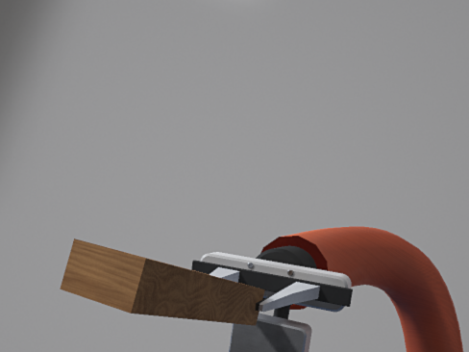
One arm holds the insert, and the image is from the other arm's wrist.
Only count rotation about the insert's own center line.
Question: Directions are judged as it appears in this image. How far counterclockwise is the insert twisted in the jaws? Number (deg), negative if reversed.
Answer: -4

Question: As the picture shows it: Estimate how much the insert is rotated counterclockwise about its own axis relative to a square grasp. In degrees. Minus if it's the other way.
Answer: -4
